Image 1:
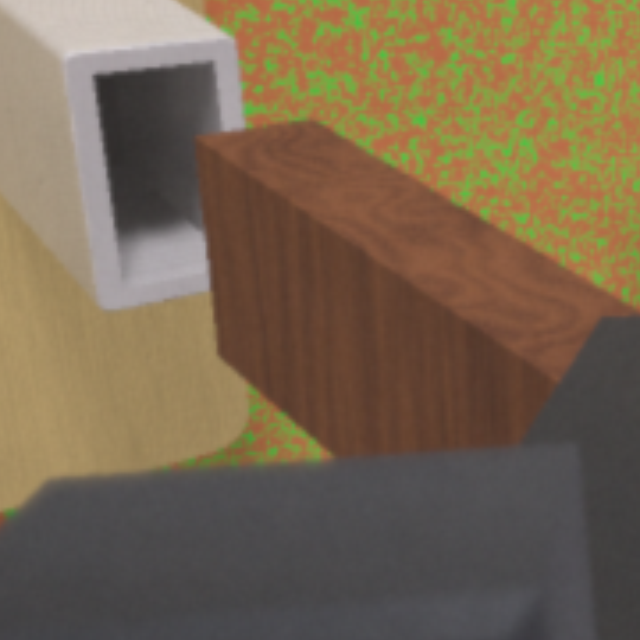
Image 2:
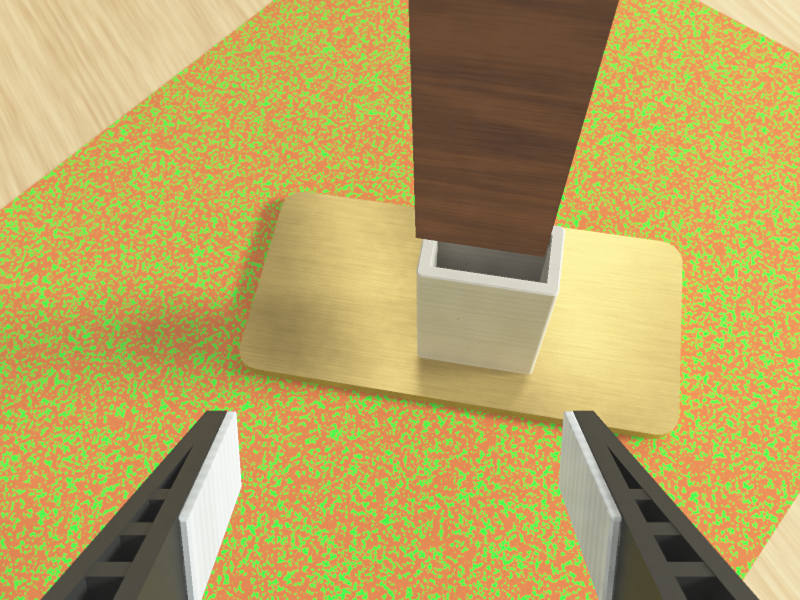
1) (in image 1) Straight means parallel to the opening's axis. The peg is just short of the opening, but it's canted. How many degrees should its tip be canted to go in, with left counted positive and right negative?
-3°
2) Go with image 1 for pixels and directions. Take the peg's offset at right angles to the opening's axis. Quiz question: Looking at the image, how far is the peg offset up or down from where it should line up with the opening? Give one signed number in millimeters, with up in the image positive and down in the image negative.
-3 mm
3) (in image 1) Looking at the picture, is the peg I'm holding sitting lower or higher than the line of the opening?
lower
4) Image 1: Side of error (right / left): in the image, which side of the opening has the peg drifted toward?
Right
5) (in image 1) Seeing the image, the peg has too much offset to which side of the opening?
The right
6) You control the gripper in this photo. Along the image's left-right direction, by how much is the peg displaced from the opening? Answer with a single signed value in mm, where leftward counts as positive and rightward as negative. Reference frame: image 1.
-4 mm
